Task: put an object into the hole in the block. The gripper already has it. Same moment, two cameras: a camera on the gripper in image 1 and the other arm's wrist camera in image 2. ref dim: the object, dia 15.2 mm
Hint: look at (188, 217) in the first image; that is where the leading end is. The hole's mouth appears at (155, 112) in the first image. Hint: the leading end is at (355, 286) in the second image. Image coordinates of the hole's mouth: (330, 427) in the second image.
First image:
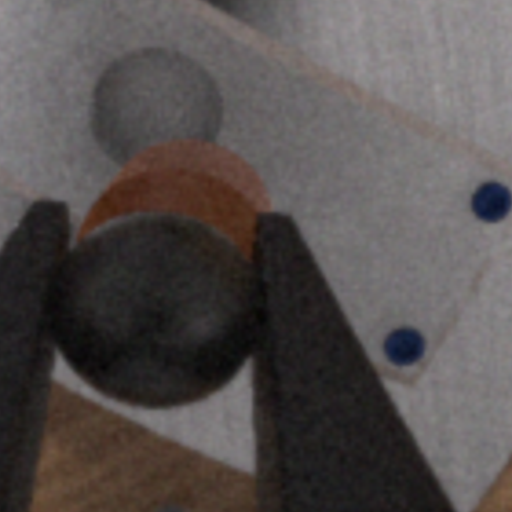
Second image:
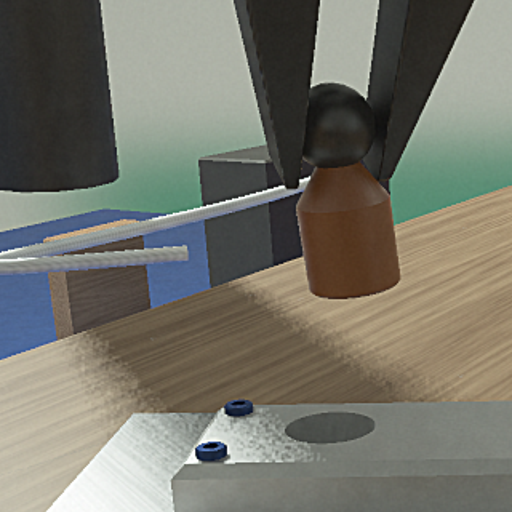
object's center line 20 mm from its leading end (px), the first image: (165, 282)
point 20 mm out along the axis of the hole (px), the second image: (323, 316)
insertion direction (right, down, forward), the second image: [0.01, 0.95, 0.30]
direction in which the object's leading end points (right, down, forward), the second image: [0.09, 0.93, 0.35]
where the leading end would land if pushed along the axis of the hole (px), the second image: (364, 434)
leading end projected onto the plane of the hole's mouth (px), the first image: (185, 164)
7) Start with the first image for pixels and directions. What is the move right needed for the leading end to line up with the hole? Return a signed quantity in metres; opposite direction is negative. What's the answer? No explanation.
-0.0035
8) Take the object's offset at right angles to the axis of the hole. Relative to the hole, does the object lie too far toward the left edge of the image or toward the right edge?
It lies too far toward the right edge.
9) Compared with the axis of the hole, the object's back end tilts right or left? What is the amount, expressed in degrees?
5 degrees left
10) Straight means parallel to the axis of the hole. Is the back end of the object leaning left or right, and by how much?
Left, 5°
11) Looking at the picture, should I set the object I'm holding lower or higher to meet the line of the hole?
higher
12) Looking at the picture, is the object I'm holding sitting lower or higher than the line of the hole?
lower
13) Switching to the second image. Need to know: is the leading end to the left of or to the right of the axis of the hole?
right
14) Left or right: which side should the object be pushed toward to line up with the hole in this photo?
left
